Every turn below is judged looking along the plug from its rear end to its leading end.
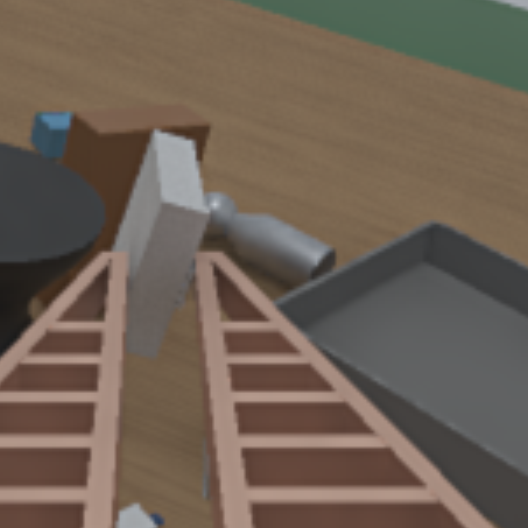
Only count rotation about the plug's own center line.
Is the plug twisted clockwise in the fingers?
Yes

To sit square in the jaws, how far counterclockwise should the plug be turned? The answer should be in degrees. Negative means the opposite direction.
+18
